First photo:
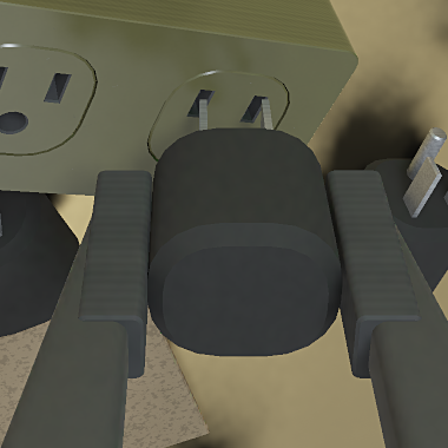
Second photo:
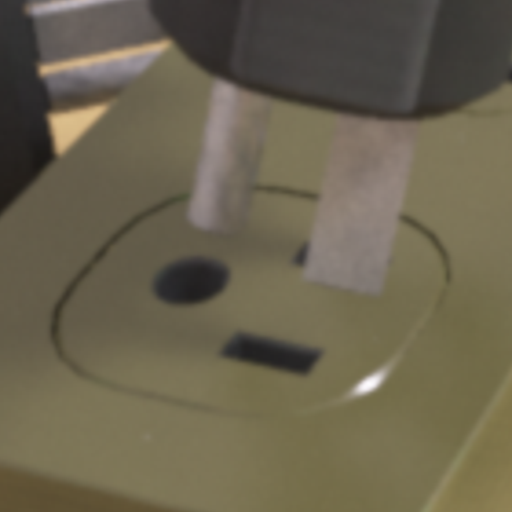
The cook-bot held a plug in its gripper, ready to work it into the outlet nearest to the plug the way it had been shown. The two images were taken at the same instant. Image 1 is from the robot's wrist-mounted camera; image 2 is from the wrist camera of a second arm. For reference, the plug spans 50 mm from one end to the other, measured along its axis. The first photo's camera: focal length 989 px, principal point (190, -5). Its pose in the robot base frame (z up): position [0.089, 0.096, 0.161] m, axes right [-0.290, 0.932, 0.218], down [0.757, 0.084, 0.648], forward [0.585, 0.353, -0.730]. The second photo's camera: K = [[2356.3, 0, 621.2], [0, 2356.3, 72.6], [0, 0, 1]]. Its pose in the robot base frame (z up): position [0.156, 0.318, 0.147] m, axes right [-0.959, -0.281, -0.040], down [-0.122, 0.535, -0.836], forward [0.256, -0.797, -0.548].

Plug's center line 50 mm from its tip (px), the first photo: (245, 302)
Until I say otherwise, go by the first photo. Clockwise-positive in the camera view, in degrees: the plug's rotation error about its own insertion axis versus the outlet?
-20°
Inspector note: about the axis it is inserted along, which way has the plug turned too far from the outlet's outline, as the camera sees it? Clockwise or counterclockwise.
counterclockwise
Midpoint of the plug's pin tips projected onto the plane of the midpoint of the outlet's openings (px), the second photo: (297, 303)
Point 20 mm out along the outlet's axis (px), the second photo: (220, 95)
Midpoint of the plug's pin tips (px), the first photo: (233, 132)
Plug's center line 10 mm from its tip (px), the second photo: (311, 130)
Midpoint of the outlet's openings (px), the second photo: (252, 294)
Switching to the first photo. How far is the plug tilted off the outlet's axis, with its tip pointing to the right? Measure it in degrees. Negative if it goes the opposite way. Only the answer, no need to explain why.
8
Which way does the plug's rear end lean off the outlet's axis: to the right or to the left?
Left
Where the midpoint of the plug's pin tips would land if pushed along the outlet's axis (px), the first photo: (225, 109)
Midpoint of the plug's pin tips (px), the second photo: (287, 240)
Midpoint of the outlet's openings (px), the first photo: (218, 123)
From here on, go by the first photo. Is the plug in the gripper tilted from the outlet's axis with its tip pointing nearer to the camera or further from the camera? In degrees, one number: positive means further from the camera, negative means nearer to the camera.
19
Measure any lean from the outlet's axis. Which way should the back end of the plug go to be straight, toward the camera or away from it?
Away from the camera, by 19°.
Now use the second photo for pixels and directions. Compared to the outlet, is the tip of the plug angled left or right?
Left.
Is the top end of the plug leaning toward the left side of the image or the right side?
Right side
